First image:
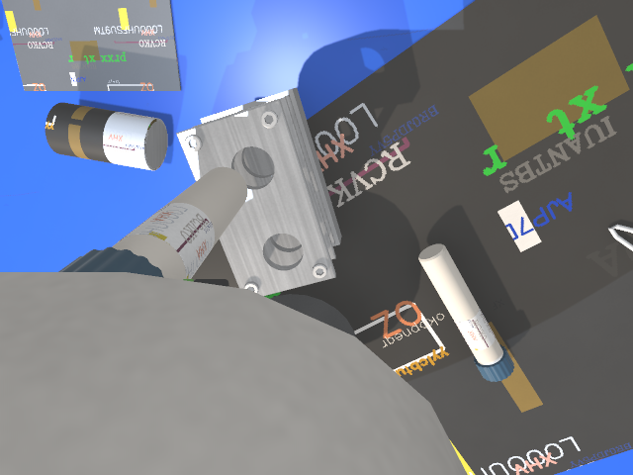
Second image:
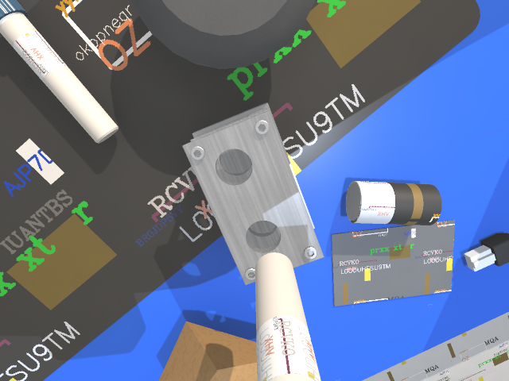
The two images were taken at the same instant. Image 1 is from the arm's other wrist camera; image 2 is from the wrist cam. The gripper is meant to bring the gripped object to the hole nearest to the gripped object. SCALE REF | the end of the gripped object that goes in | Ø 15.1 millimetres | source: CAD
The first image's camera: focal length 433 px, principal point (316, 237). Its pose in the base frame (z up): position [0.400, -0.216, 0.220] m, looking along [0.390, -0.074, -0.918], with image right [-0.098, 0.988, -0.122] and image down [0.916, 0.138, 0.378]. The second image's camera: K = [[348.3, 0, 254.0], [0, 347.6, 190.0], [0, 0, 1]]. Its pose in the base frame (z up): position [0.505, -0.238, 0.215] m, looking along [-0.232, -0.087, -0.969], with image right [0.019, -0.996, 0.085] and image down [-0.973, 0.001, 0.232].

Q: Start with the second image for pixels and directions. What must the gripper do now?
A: Shift the gripped object 3 mm left. Then push it straight in.
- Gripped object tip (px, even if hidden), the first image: (225, 189)
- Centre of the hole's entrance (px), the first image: (252, 168)
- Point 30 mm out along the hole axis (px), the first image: (237, 187)
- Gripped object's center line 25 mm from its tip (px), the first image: (203, 212)
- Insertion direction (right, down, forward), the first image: [0.04, -0.36, 0.93]
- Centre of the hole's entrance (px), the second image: (263, 237)
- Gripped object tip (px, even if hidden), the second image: (273, 268)
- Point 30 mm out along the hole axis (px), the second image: (265, 266)
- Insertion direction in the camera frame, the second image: [0.00, -0.27, 0.96]
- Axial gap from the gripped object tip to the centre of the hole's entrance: 33 mm
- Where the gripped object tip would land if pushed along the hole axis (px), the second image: (270, 236)
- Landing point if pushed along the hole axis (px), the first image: (244, 168)
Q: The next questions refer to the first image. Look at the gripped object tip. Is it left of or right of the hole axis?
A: Left
